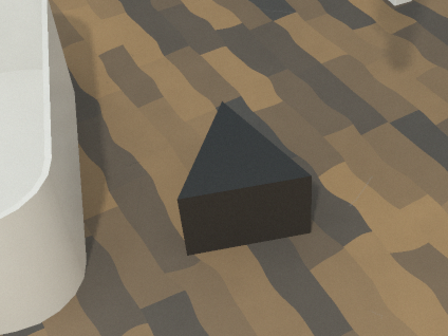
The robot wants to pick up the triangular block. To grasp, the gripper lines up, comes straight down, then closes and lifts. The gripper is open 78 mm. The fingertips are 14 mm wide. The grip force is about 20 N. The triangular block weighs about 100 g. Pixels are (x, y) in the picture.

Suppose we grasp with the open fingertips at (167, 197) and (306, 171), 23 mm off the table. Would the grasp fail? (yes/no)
no
